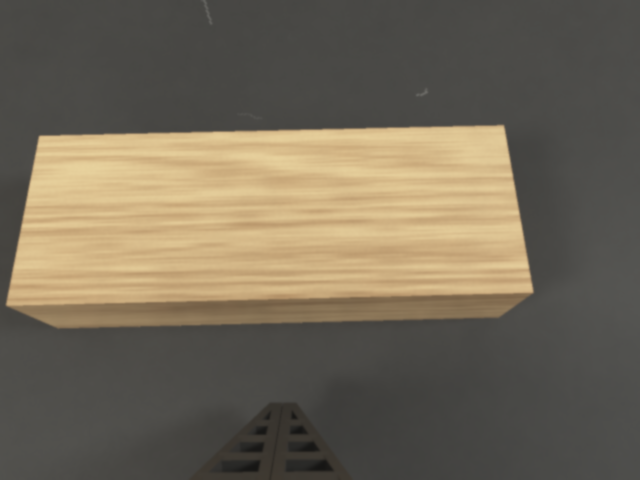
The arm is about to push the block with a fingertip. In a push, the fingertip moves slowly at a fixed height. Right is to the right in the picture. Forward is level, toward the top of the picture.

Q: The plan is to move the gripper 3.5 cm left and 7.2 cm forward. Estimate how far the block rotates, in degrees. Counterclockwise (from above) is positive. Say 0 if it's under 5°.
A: -35

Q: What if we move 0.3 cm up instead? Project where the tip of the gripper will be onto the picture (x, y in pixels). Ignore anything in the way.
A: (282, 416)

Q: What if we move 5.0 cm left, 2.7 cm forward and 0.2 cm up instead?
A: (102, 310)

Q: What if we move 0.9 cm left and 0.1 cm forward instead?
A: (249, 414)

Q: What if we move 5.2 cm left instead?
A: (83, 416)
